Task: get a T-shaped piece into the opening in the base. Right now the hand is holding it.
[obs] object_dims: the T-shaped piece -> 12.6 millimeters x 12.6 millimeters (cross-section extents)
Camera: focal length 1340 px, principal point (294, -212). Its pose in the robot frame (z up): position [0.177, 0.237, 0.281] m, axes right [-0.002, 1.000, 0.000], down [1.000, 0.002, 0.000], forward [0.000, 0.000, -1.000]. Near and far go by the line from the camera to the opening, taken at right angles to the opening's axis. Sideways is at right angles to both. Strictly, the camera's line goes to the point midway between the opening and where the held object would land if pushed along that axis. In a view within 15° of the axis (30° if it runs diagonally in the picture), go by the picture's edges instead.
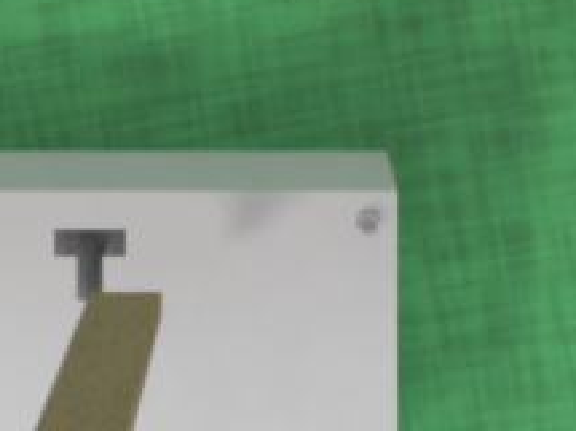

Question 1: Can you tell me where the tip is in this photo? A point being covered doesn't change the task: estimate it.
(125, 327)
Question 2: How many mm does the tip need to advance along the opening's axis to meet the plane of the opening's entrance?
18.5 mm
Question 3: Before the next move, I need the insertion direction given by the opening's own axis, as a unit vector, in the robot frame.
[0.00, 0.00, -1.00]
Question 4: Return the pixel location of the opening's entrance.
(90, 264)
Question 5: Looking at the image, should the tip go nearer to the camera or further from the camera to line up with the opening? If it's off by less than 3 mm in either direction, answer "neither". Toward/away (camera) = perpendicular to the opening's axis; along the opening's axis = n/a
neither
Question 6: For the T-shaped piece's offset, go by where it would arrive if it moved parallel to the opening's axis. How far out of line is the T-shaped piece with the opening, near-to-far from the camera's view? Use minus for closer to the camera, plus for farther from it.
+1.0 mm
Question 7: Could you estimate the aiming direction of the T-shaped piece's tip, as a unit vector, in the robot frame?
[0.00, 0.00, -1.00]
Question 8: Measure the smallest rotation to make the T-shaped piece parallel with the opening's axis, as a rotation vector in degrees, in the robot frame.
[0, 0, 0]
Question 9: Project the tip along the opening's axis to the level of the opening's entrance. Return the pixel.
(138, 288)
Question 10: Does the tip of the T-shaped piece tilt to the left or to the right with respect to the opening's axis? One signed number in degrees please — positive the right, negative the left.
0
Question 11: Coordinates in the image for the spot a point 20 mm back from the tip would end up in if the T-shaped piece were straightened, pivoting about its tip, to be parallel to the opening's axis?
(110, 378)
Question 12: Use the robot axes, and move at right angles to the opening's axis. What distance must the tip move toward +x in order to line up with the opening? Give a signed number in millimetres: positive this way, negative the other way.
-4.4
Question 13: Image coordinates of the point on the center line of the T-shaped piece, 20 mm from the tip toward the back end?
(110, 378)
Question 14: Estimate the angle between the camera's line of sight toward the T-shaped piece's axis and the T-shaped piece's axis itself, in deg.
23
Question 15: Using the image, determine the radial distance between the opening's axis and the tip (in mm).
10.1
